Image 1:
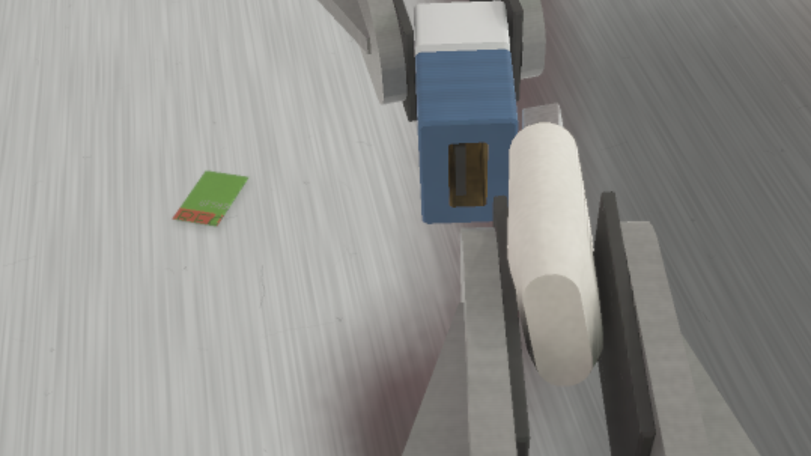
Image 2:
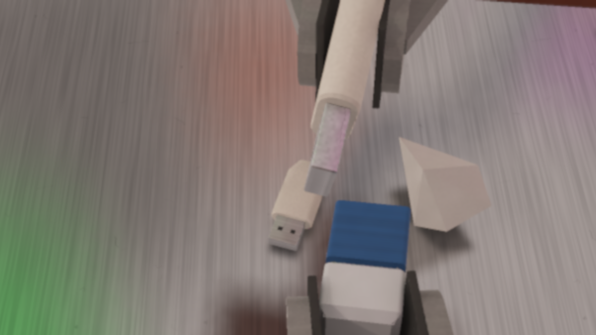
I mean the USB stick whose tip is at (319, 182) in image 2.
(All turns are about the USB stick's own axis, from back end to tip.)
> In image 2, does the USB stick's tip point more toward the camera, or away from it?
toward

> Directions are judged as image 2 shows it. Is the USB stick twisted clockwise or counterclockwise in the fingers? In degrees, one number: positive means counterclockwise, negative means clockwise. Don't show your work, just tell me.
-10

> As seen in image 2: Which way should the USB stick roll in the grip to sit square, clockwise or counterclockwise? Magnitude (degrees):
counterclockwise, 10°

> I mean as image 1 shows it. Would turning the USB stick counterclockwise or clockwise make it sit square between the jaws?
clockwise

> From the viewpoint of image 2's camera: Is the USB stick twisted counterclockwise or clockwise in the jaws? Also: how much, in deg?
clockwise, 10°
